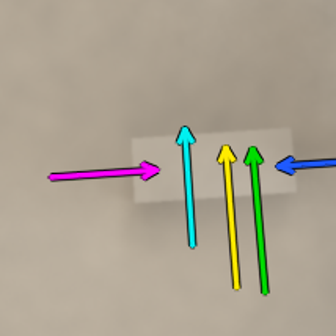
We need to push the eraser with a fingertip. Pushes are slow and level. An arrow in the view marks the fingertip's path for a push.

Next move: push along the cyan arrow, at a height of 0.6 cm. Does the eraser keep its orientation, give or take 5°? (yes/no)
no
